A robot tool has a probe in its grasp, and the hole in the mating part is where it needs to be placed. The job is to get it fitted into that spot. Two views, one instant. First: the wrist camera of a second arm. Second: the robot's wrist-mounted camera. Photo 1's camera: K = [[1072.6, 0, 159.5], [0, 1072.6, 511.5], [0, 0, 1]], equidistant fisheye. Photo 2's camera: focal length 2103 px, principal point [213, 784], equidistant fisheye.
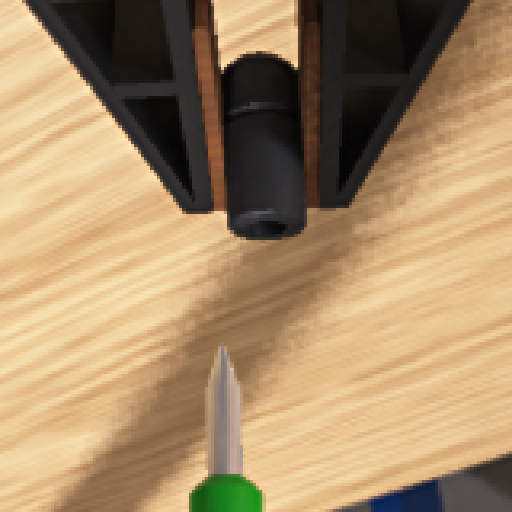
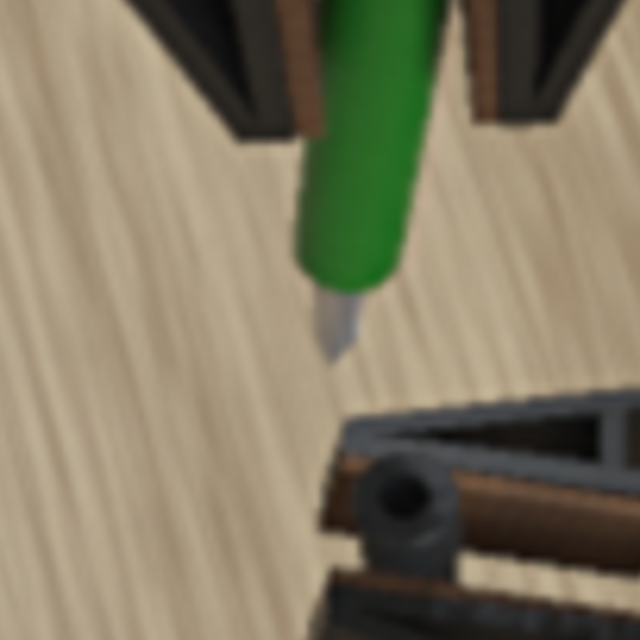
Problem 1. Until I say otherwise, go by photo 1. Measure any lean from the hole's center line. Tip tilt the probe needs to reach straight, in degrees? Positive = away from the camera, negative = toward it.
-9°
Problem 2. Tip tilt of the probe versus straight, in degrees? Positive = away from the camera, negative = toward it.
+9°
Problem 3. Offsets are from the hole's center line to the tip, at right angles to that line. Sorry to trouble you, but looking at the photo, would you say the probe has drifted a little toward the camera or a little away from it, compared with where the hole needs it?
away
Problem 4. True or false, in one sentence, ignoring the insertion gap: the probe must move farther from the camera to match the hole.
False, it must not move farther from the camera.
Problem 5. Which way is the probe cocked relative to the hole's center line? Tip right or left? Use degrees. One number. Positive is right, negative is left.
0
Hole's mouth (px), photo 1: [267, 228]
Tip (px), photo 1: [221, 344]
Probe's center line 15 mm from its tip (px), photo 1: [224, 453]
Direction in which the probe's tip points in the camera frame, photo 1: [-0.01, -0.97, 0.25]
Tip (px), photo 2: [329, 363]
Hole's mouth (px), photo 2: [404, 496]
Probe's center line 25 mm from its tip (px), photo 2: [352, 216]
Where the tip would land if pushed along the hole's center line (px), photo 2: [339, 432]
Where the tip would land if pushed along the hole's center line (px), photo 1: [218, 247]
